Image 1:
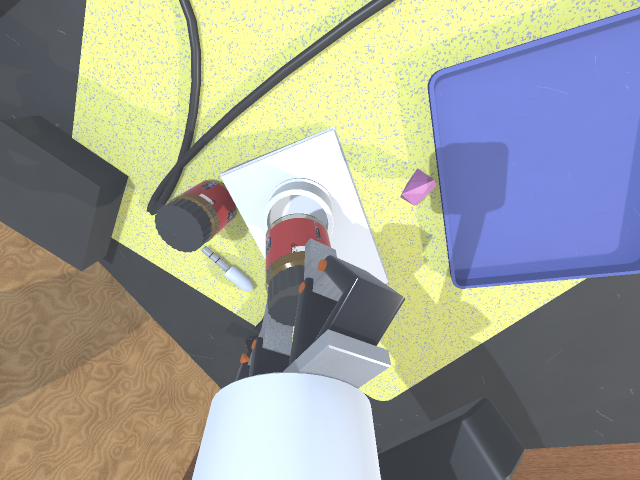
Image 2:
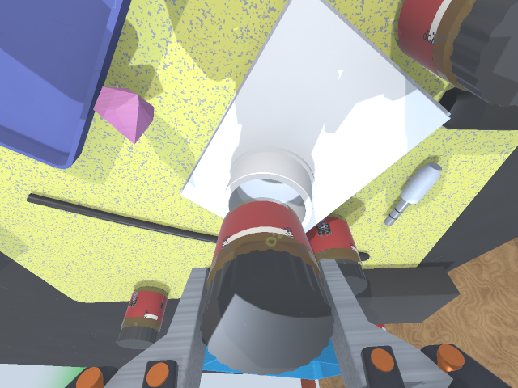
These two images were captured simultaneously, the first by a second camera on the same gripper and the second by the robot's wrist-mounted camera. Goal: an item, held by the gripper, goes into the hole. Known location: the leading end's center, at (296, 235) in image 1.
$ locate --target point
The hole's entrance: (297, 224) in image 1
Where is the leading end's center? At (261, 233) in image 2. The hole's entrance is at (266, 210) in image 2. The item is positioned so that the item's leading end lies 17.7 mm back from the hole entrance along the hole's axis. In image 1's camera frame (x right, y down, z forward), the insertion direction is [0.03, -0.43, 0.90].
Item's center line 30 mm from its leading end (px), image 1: (300, 271)
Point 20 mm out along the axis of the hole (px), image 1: (294, 236)
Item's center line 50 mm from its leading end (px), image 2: (267, 321)
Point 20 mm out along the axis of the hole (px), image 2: (261, 238)
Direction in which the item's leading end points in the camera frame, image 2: [-0.02, -0.35, 0.93]
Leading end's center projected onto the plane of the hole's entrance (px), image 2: (265, 208)
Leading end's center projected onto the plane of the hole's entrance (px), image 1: (299, 225)

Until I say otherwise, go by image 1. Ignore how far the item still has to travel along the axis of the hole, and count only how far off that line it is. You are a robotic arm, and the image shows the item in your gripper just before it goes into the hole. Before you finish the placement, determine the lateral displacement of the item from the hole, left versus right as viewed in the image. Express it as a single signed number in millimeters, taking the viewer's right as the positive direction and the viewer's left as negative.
+1.3 mm

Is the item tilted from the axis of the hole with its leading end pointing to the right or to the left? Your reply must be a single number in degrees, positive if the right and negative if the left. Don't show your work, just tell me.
-13.6

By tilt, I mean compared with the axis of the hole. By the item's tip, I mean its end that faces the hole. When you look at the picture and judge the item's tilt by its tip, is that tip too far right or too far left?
The tip is too far left.

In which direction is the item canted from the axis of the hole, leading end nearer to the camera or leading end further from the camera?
Nearer

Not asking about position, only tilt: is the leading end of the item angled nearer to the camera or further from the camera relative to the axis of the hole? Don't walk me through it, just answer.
Nearer
